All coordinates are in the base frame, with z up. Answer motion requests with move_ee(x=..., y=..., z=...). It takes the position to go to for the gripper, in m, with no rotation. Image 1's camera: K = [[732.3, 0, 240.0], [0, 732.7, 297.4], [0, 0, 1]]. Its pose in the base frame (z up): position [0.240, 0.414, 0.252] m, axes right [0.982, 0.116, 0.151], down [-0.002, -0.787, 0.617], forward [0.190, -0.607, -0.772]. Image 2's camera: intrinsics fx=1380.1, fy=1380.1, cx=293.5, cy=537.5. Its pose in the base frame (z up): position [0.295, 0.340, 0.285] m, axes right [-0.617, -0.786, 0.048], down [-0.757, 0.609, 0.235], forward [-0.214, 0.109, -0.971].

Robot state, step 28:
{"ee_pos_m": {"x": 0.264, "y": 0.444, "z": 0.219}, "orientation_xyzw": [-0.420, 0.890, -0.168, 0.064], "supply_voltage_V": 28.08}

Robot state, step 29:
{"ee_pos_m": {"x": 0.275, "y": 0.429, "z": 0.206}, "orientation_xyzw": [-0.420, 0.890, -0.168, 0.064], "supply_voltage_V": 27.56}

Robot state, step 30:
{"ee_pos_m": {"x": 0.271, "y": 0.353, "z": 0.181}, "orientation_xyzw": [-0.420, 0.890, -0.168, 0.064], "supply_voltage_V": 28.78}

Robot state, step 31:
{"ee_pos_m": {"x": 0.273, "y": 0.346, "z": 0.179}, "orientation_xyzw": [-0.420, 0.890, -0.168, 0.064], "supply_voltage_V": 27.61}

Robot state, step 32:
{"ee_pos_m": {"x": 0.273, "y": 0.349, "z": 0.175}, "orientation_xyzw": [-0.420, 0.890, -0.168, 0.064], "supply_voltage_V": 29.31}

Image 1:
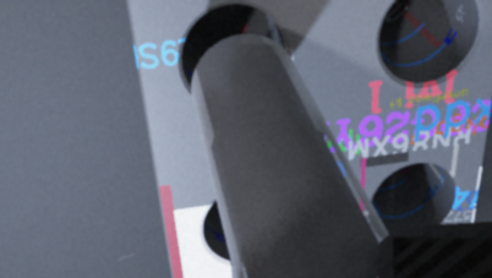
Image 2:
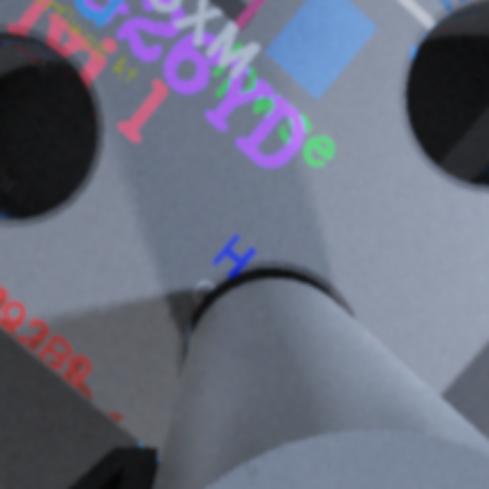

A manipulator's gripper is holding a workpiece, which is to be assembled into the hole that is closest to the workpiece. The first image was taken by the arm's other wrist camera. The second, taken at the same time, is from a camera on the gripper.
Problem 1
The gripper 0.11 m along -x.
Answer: move_ee(x=0.163, y=0.349, z=0.175)
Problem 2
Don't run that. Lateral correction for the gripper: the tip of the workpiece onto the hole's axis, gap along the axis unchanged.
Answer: move_ee(x=0.273, y=0.349, z=0.175)
